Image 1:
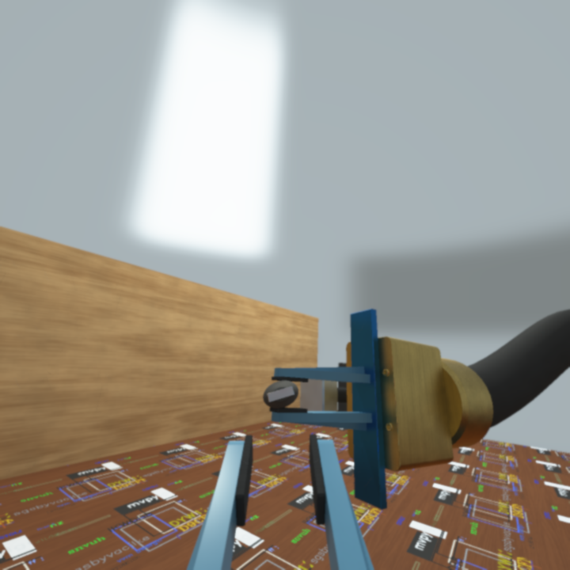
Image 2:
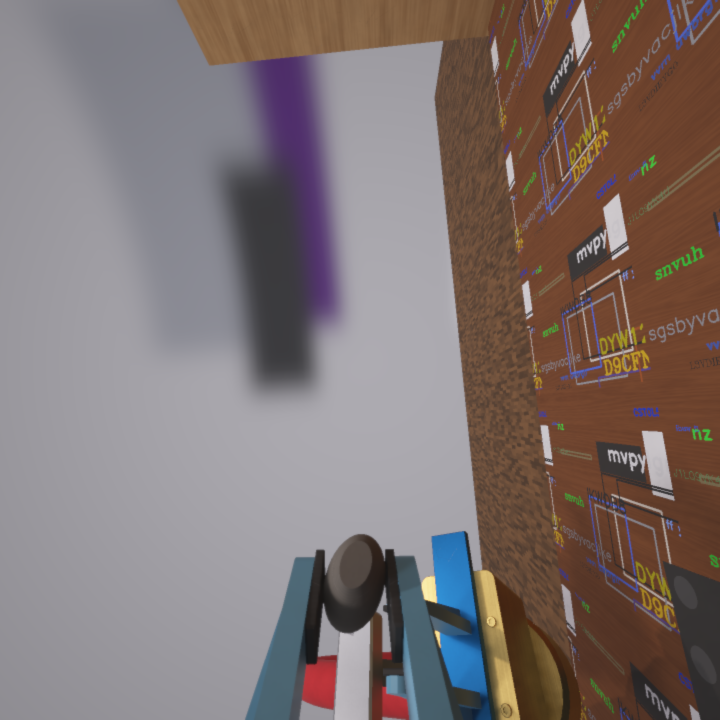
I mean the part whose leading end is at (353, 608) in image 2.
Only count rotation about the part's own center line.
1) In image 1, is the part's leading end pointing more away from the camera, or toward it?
toward
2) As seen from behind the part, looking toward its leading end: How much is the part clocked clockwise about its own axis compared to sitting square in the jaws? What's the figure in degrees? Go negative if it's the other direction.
18.7
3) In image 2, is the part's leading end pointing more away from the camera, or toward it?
away
